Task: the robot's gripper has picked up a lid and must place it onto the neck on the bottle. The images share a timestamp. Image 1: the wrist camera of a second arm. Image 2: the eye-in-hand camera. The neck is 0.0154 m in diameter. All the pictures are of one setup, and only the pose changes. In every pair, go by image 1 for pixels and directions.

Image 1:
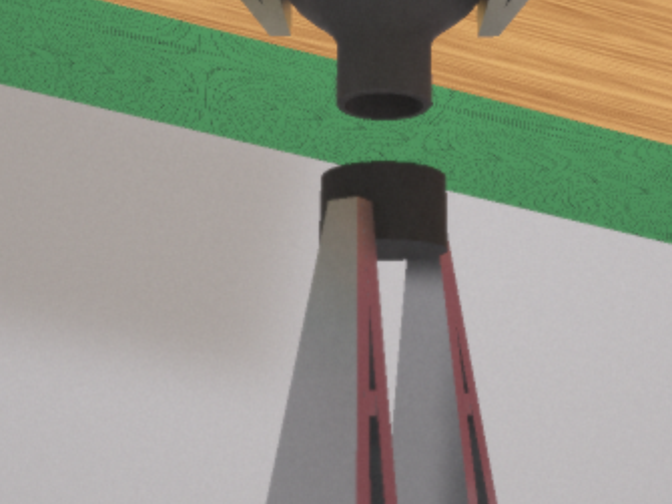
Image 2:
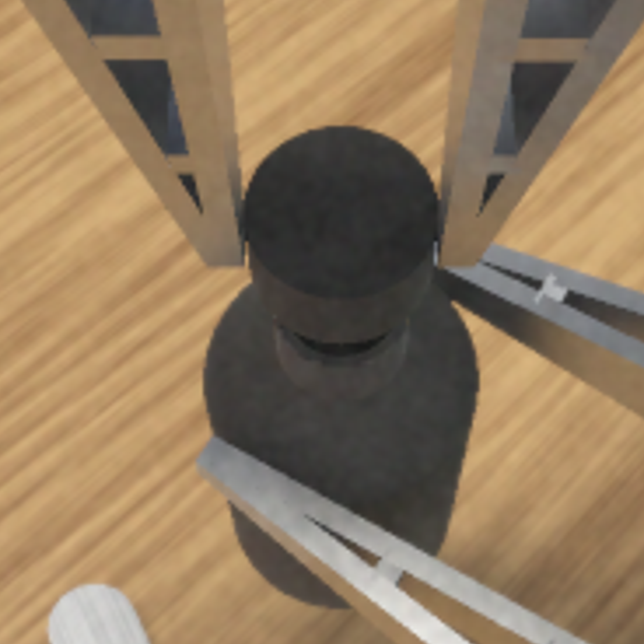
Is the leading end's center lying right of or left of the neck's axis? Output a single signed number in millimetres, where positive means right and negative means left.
0
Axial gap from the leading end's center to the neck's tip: 11 mm

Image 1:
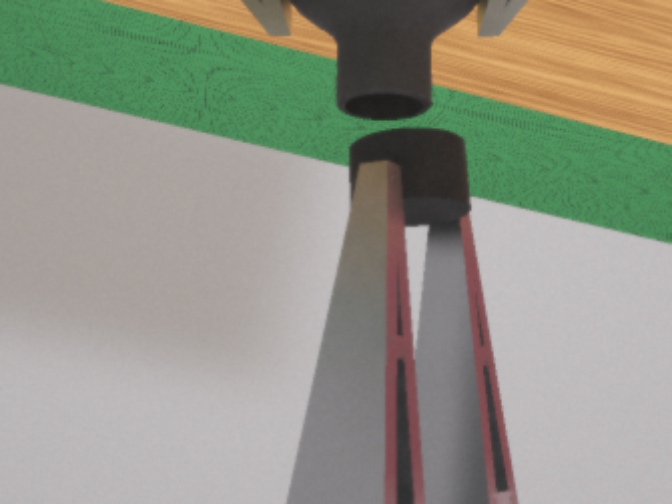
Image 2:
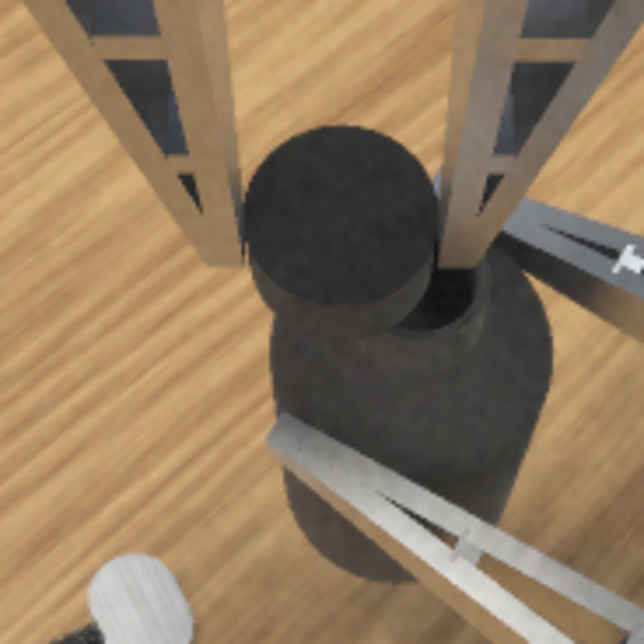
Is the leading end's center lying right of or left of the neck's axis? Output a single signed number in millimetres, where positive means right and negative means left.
+4
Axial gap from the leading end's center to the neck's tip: 4 mm

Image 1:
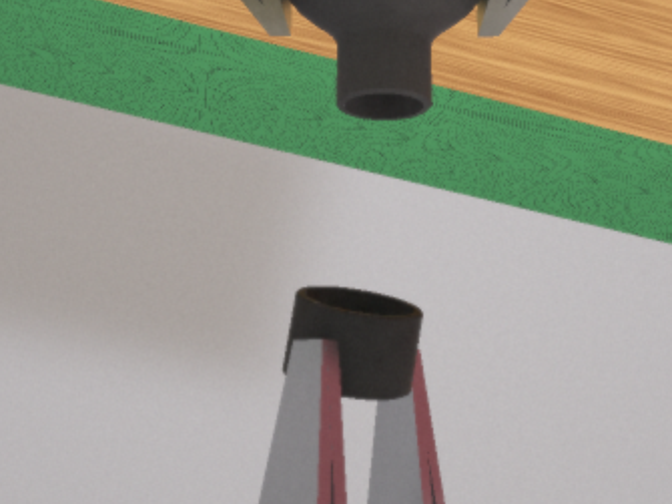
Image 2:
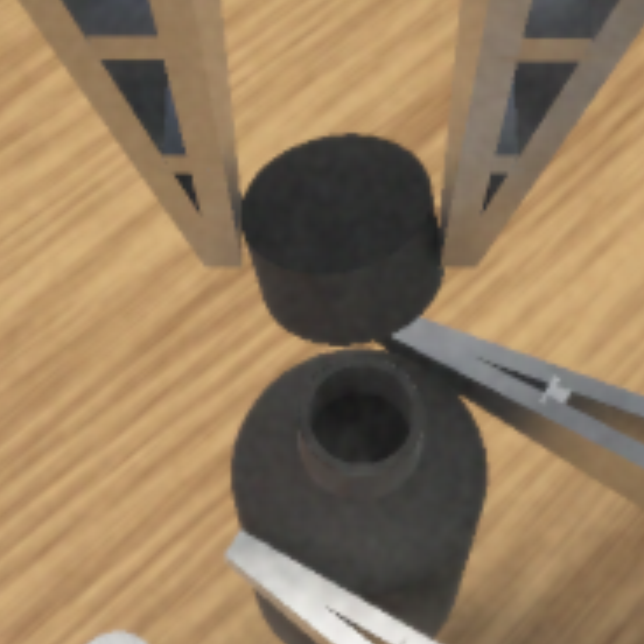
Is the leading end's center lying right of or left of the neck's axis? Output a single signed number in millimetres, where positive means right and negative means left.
-3
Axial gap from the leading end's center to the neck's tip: 29 mm

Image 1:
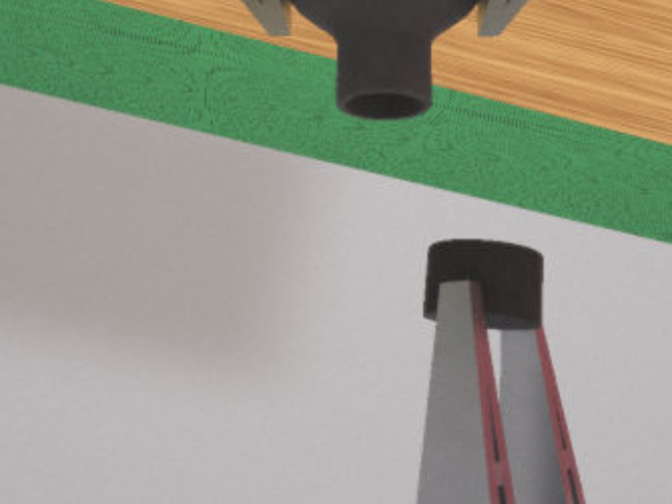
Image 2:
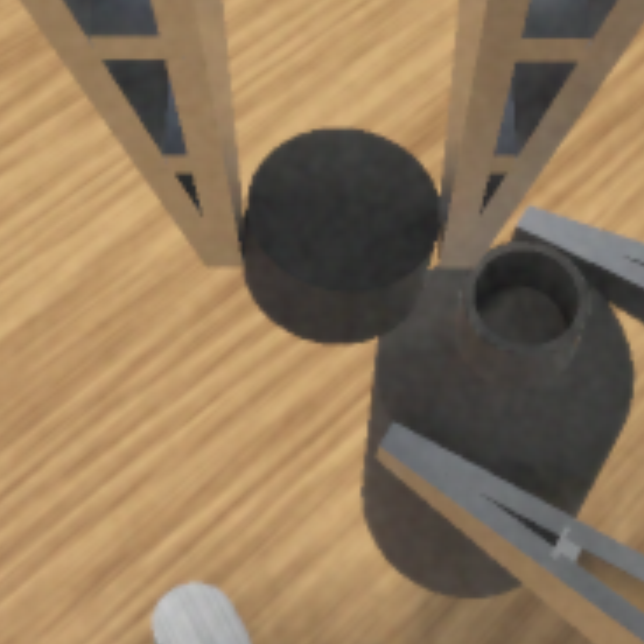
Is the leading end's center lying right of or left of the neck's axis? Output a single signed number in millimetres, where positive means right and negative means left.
+16
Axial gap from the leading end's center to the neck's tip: 20 mm
